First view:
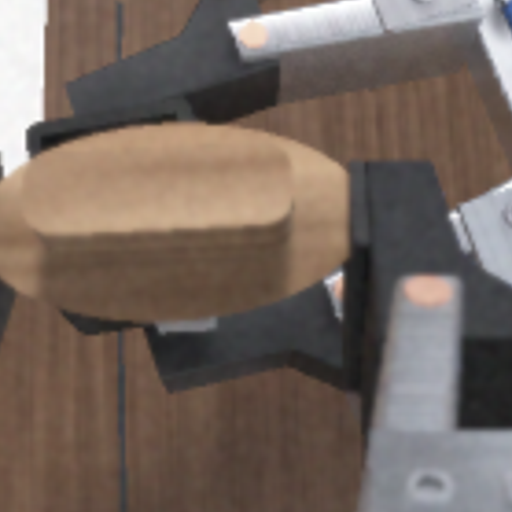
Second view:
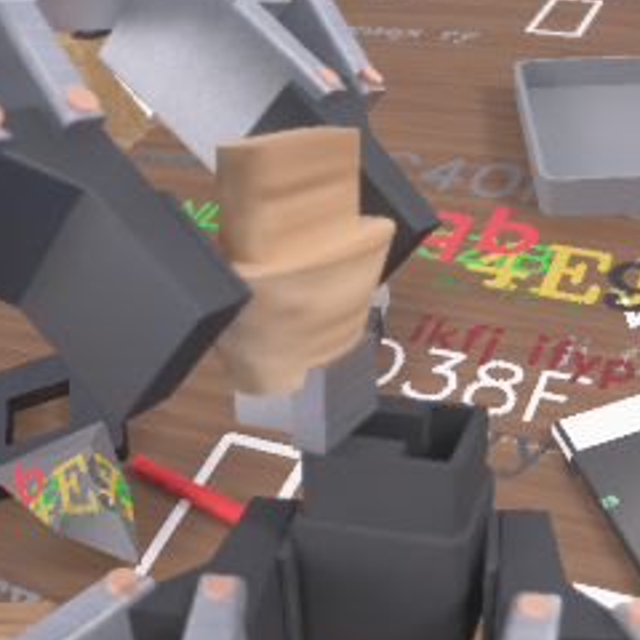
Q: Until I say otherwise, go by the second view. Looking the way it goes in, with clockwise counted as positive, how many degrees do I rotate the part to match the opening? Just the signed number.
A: -7

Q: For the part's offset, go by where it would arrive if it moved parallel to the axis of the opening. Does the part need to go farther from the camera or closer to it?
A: Farther from the camera, by 3.3 mm.

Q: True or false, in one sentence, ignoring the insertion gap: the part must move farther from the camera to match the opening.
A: True, it must move farther from the camera.

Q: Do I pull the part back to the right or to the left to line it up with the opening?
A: right

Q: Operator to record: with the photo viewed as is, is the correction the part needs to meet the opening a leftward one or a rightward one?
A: Rightward
